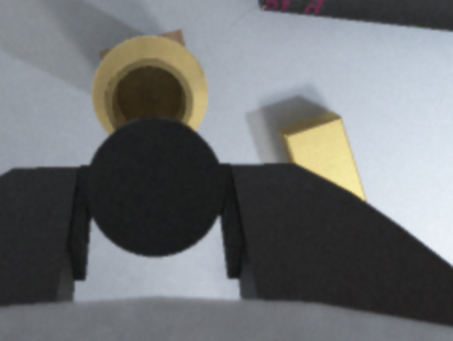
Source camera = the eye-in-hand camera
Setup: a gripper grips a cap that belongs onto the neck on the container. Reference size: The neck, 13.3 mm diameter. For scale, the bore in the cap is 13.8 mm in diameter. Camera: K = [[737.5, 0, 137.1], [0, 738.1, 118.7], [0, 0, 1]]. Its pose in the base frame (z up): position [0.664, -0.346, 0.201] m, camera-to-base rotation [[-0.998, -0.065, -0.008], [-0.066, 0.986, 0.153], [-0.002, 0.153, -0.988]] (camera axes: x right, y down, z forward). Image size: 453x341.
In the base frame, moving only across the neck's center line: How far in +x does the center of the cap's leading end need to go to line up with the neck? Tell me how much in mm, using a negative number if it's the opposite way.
1.4

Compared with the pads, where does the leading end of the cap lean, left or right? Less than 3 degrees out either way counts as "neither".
neither

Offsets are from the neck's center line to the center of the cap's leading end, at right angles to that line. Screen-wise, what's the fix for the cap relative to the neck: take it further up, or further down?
Take it further up on the screen.

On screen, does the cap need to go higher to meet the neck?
Yes

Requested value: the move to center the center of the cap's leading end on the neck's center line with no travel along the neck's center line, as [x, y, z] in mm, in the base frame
[1.4, -9.3, -0.7]

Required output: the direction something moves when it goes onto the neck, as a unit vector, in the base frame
[-0.02, 0.07, -1.00]

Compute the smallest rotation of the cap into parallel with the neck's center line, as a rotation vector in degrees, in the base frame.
[-3, 0, 0]

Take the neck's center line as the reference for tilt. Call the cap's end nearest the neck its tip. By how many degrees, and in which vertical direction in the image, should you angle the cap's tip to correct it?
2.7° up

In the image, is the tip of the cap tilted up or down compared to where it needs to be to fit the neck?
down
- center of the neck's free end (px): (149, 103)
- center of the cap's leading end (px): (154, 173)
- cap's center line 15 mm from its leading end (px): (154, 188)
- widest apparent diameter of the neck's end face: 91 px
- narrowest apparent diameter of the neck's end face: 90 px
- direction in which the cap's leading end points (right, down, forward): [0.02, -0.04, 1.00]

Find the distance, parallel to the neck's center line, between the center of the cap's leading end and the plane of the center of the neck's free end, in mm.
Can't tell exactly from nearly end-on: probably 0 to 11 mm. A side view would help.
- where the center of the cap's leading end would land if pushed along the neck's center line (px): (154, 167)
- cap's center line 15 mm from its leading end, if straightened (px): (155, 194)
